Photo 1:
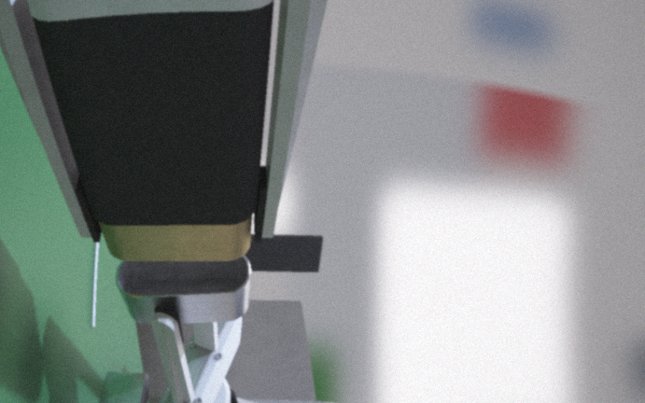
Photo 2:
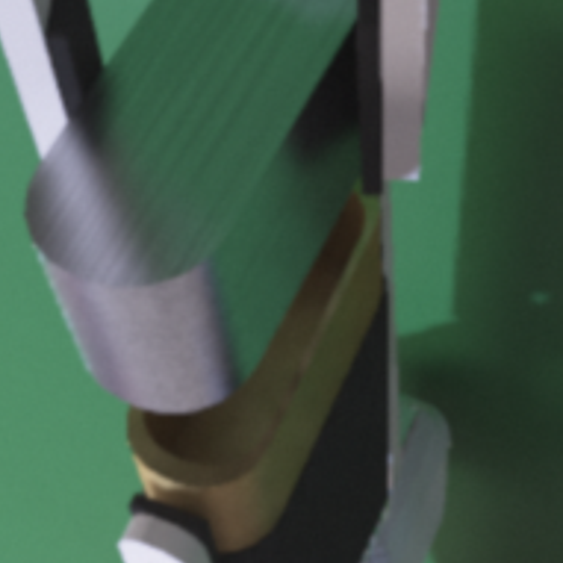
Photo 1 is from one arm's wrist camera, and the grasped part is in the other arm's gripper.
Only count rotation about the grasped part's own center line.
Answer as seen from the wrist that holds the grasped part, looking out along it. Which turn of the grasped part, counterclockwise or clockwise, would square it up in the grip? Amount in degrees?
25° counterclockwise
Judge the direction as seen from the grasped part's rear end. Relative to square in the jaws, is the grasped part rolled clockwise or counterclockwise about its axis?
clockwise
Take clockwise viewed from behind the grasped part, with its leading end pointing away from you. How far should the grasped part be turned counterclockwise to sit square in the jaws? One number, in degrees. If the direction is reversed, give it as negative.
25
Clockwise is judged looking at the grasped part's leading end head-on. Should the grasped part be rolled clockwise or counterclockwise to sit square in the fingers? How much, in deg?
25° clockwise
